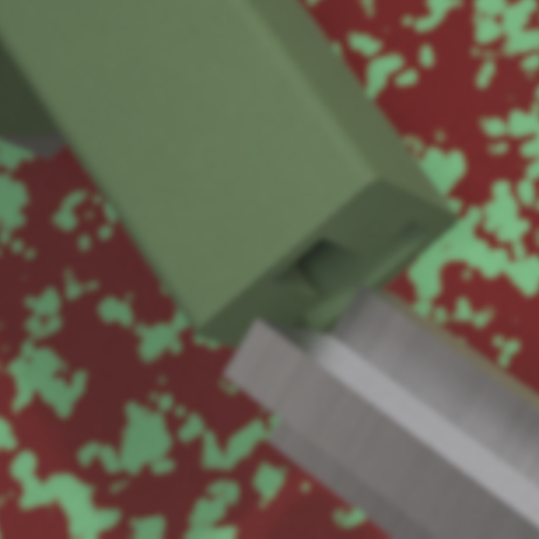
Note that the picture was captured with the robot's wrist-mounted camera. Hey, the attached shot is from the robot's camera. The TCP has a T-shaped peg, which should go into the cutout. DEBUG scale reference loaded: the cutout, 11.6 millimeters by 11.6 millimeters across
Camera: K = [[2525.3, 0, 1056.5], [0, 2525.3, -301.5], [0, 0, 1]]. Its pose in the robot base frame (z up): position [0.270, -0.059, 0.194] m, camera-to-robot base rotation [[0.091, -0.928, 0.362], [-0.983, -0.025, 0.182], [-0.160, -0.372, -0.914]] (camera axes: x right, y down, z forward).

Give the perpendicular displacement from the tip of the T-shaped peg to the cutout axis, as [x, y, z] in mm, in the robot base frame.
[2.9, -2.8, -3.9]
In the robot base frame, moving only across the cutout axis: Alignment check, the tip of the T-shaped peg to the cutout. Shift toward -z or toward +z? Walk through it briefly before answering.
Move to the right ≈ 4.8 mm, along [0.69, -0.67, -0.25]
Move away from the viewer ≈ 2.7 mm, along [-0.18, 0.17, -0.97]
z: 4.8 × -0.25 + 2.7 × -0.97 = -3.8 mm
=> -z
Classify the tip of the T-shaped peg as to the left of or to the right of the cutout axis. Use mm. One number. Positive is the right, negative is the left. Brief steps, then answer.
Leading end at (295,358), cutout at (333,274)
Gap along the axis ≈ 4.4 mm
Pushed straight in, it lands at (260,306)
Its miss has a component of 78.8 px to the left
Scale that way ≈ 16.3 px/mm
Offset = 78.8 / 16.3 = 4.8 mm
=> -4.8
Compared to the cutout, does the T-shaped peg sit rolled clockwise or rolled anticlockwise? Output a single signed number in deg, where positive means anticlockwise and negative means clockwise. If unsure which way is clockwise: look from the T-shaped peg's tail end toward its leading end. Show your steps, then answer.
Across its leading end, its midline runs from (249,437) to (342,279)
Matched to the cutout, that would run from (242,435) to (348,282)
So it's rolled about 7° anticlockwise
=> +7
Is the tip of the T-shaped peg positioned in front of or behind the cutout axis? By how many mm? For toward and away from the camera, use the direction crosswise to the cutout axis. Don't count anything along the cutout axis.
in front, 2.7 mm
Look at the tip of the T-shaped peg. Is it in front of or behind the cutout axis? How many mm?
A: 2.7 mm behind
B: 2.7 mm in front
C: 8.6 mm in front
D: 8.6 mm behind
B
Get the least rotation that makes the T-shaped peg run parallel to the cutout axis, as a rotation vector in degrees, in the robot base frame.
[7, -7, -18]
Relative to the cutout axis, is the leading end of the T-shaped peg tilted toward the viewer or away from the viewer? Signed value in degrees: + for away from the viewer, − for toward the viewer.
+15
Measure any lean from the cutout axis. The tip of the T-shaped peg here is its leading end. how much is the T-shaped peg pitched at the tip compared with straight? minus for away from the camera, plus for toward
-15°
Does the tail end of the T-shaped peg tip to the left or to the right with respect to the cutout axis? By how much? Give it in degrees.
right, 14°
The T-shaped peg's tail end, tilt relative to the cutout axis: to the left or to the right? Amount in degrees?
right, 14°
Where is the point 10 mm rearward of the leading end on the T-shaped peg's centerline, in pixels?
(401,436)
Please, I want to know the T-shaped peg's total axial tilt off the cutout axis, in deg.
20°
